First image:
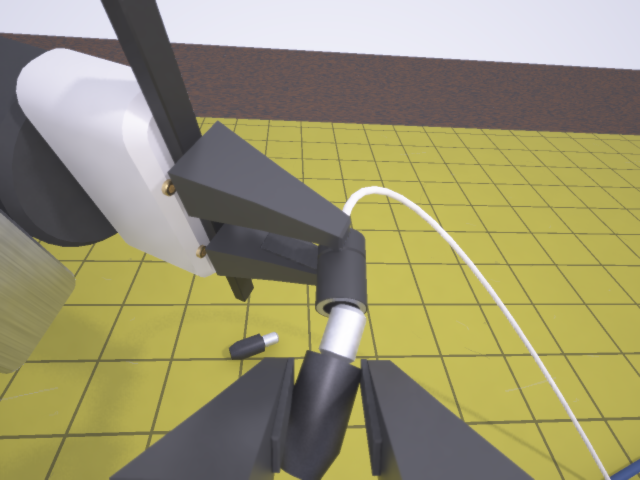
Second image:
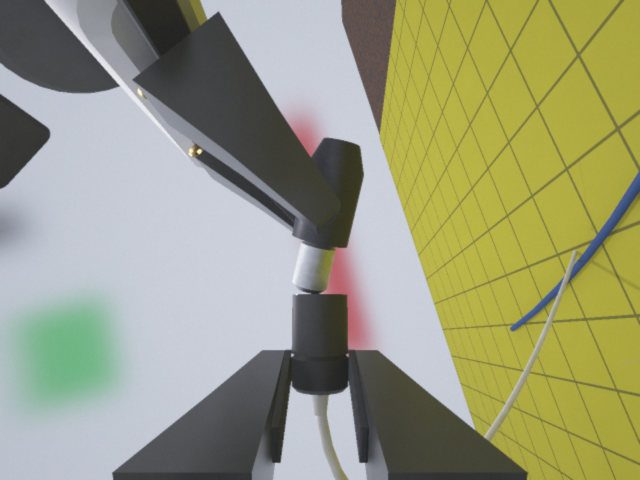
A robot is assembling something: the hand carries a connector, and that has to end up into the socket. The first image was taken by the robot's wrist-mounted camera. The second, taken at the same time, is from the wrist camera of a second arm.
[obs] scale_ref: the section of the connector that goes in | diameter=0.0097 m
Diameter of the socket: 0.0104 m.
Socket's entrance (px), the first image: (341, 308)
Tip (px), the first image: (350, 309)
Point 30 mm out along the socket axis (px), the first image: (339, 427)
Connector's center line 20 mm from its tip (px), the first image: (327, 384)
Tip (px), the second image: (308, 289)
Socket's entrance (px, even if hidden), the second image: (320, 294)
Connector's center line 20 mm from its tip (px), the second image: (324, 219)
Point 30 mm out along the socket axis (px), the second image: (320, 187)
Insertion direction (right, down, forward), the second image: [0.00, 0.98, -0.17]
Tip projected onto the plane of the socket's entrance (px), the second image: (308, 294)
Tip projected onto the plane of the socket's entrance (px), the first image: (350, 304)
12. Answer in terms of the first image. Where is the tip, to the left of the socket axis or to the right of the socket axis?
Right
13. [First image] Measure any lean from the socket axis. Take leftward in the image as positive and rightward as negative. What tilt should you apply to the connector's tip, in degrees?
17°
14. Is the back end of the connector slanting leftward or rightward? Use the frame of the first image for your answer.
It slants leftward.
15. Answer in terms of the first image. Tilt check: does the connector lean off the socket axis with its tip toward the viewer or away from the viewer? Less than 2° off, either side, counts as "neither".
Toward
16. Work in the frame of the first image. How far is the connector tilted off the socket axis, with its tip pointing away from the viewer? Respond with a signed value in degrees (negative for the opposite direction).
-12
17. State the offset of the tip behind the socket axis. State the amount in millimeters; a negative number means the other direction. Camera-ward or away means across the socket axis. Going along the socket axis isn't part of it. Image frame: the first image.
-3
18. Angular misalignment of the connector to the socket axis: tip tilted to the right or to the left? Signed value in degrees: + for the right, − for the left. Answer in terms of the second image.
-12
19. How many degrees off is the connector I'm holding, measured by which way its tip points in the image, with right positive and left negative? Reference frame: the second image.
-12°
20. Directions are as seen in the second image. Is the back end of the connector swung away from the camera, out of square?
No
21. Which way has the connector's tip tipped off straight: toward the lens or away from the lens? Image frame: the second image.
Away from the lens, by 17°.
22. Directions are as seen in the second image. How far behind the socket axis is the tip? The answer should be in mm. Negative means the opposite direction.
3
